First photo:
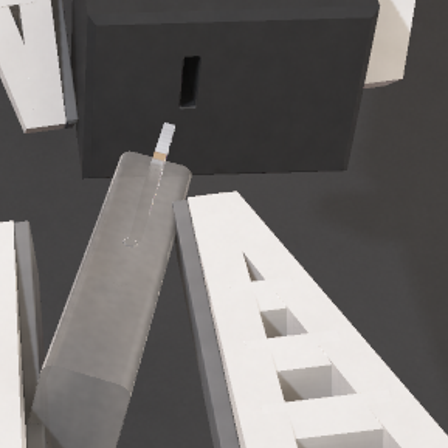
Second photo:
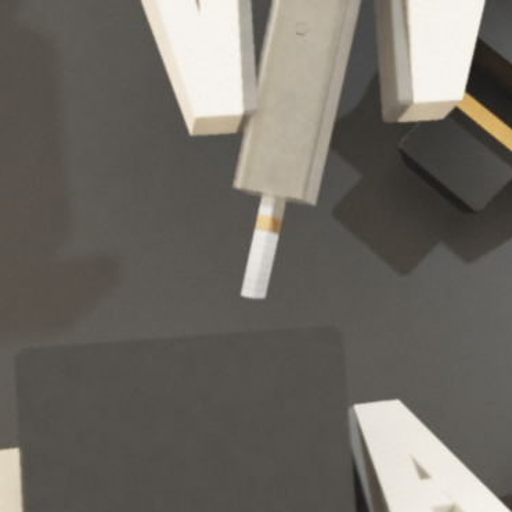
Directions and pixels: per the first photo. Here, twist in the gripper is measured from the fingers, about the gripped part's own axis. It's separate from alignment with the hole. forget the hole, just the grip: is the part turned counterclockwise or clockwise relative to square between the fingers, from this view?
clockwise
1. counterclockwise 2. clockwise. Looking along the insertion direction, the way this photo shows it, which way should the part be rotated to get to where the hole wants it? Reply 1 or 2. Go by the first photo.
1
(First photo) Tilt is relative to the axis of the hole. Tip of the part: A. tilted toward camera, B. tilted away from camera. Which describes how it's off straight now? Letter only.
B
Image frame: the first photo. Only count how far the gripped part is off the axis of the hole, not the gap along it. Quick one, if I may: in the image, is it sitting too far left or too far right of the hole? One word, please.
left
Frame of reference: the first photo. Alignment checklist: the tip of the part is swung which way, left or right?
right
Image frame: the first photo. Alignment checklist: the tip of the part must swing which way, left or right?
left
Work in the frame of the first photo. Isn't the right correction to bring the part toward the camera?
Yes
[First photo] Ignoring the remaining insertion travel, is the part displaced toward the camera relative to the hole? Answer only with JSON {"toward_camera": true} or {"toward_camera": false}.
{"toward_camera": false}
